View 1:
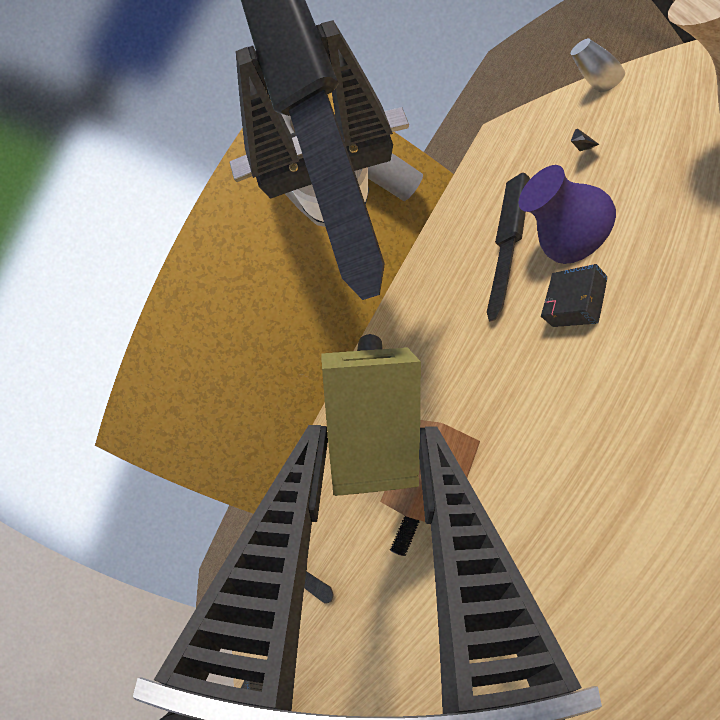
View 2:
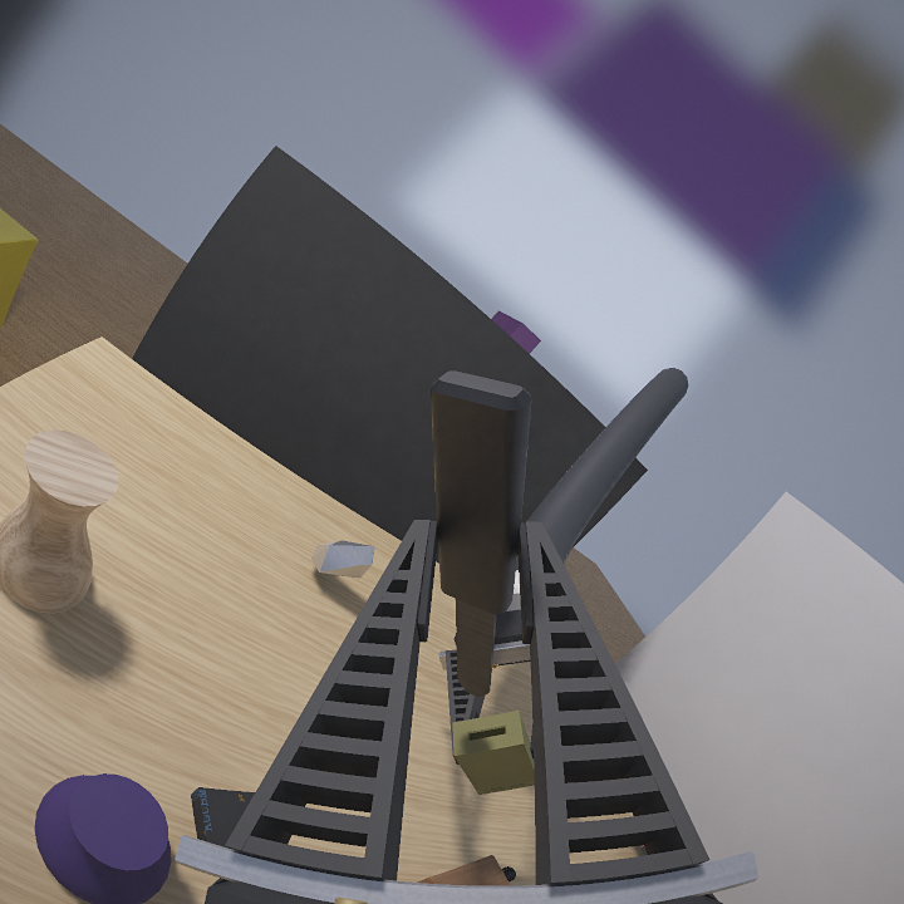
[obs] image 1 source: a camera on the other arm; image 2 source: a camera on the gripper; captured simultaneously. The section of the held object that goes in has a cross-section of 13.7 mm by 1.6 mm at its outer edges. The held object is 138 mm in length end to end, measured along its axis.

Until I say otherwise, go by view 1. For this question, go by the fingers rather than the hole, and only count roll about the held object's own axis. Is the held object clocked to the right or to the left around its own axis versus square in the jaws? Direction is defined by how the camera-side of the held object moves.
Left
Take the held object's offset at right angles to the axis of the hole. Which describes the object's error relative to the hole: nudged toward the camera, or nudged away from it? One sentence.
It's nudged toward the camera.
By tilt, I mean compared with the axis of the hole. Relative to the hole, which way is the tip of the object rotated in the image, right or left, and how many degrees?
Right, 15 degrees
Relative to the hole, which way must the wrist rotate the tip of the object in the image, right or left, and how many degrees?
Left, 15 degrees
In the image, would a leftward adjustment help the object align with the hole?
Yes
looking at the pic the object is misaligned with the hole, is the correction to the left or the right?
to the left
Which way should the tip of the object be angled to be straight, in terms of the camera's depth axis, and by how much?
Away from the camera, 7°
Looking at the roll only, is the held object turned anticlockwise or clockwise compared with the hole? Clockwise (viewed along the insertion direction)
Clockwise
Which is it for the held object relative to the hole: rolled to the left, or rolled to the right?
Left
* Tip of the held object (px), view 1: (371, 297)
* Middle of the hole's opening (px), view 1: (368, 357)
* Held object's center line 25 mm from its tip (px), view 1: (345, 216)
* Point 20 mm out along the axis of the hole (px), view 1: (365, 295)
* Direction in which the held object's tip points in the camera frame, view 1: [0.30, 0.94, 0.15]
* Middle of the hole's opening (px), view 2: (487, 733)
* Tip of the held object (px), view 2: (473, 694)
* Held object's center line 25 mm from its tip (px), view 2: (474, 664)
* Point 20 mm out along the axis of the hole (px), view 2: (475, 709)
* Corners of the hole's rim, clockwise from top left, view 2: (469, 733), (504, 726), (505, 733), (469, 739)
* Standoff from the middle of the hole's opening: 20 mm
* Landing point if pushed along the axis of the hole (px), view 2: (484, 718)
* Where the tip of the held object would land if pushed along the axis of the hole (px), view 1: (373, 364)
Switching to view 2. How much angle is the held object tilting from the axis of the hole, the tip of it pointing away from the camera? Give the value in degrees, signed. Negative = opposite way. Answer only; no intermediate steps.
13
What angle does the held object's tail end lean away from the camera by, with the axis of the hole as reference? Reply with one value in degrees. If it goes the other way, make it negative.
-13
